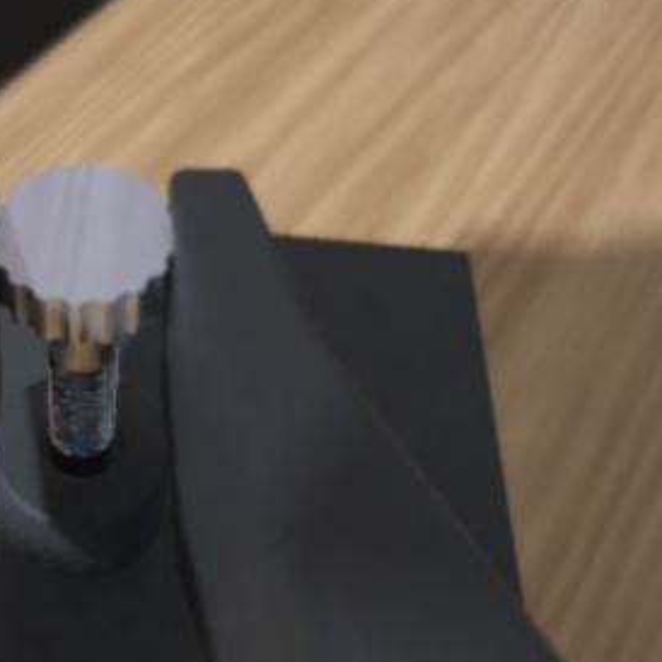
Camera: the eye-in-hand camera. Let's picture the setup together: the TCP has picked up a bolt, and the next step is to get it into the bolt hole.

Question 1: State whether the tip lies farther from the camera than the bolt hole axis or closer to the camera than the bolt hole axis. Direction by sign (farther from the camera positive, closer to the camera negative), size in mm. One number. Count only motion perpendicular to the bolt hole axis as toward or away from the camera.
0
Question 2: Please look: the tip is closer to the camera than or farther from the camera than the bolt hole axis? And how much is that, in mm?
0 mm
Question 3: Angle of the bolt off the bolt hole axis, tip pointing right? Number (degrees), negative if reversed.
0
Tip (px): (82, 430)
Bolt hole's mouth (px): (81, 442)
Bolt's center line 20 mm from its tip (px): (82, 257)
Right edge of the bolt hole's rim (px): (116, 442)
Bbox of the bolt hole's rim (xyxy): [47, 412, 116, 473]
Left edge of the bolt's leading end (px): (50, 430)
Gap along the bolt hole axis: 2 mm
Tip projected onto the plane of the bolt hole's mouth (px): (82, 443)
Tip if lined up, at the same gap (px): (81, 429)
